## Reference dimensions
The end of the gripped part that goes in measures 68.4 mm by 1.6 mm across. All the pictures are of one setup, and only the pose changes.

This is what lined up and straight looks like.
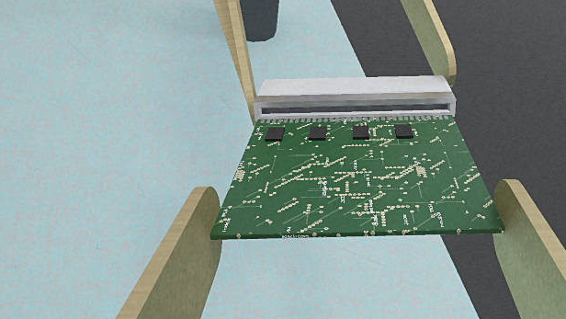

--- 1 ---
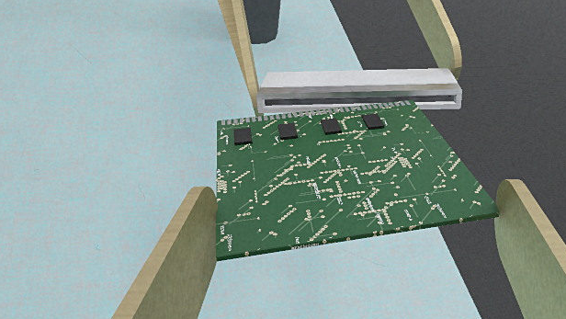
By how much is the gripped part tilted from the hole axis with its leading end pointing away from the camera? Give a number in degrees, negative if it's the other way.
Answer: -3
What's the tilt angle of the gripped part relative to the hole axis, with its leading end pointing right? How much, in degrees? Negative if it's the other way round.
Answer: -13
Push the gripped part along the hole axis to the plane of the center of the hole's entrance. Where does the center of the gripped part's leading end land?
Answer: (319, 102)
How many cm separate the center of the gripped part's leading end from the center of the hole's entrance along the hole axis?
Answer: 0.91 cm

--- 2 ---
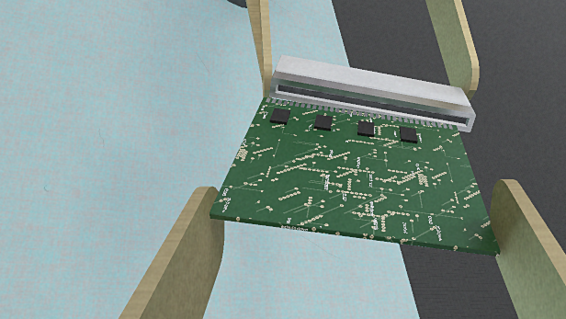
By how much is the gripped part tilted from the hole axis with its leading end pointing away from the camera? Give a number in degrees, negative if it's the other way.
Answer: -1
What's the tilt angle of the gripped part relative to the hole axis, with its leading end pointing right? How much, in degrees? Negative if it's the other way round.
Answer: 2
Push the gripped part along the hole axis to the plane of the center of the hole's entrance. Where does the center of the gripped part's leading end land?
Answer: (360, 108)
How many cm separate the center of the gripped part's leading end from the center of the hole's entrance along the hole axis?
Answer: 0.44 cm
